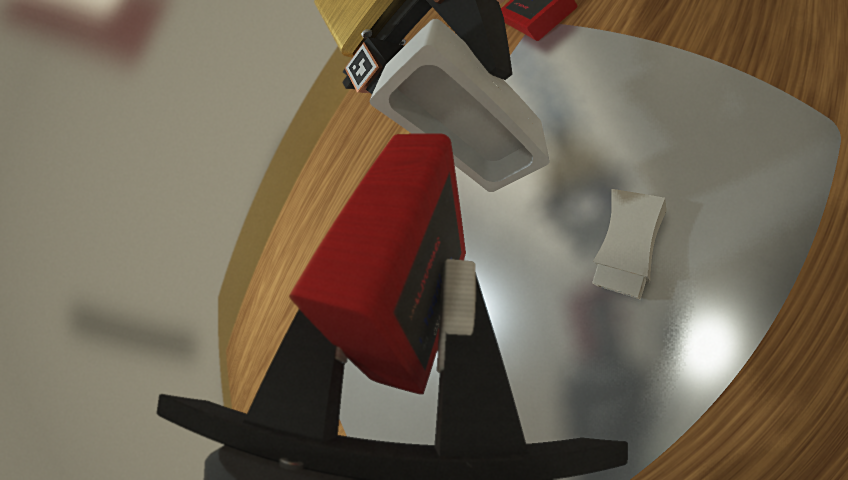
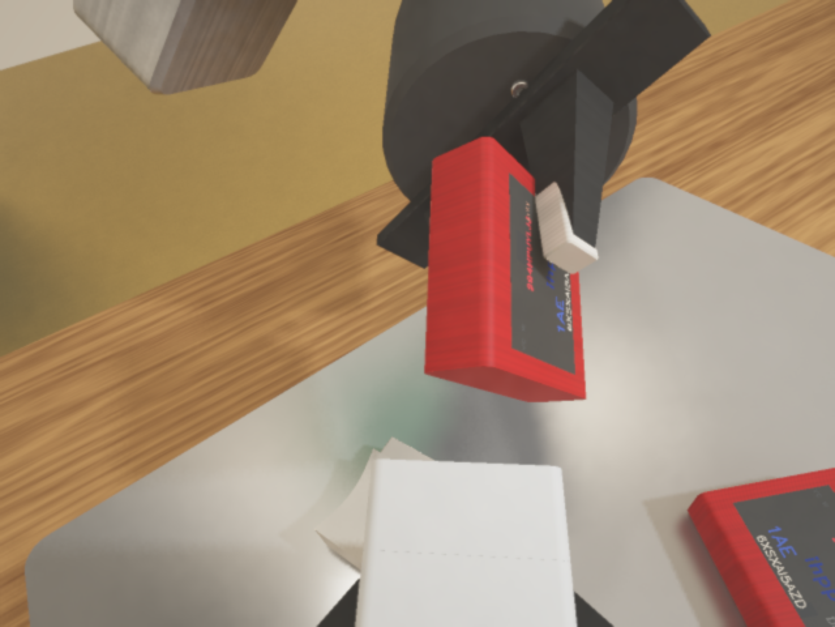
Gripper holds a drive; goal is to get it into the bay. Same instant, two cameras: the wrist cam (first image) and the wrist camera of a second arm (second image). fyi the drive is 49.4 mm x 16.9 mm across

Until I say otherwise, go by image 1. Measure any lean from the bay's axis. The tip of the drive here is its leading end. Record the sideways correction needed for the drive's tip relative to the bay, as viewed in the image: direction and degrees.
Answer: Left, 10°
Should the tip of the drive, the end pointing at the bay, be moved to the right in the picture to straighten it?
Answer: No
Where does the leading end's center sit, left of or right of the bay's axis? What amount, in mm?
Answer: Left, 8.4 mm
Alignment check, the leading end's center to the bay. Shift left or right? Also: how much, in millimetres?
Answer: Right, 8.4 mm
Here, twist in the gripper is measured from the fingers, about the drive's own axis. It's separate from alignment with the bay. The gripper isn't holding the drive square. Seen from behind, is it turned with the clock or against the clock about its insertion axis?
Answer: It's turned against the clock.
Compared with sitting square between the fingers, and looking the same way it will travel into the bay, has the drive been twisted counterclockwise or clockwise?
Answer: counterclockwise
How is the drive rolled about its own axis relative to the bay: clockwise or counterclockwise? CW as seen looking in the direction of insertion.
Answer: Clockwise
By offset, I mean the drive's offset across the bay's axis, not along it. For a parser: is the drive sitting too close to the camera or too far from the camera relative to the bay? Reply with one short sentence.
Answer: It is too far from the camera.
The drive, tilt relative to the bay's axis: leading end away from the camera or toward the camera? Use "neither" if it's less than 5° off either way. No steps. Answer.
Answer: Away
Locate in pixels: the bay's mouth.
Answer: (466, 131)
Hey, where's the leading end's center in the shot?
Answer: (433, 203)
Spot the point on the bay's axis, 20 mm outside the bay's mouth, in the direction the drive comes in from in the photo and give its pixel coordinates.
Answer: (464, 173)
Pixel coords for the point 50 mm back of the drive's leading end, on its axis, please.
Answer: (371, 355)
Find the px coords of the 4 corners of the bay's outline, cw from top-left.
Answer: (382, 102), (428, 58), (538, 161), (491, 185)
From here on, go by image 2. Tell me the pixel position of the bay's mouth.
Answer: (460, 500)
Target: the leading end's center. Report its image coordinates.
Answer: (513, 387)
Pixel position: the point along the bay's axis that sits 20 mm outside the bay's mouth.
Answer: (460, 409)
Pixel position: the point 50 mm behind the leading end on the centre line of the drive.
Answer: (510, 198)
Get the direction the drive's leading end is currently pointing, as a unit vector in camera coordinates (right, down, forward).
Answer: [-0.04, 0.95, -0.30]
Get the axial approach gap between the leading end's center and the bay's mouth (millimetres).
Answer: 25.5 mm
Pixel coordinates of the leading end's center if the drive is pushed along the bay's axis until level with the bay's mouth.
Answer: (519, 503)
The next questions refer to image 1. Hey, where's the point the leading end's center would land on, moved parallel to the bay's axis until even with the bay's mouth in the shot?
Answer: (440, 147)
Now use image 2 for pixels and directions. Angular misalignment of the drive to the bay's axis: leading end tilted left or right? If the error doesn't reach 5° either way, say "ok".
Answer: ok
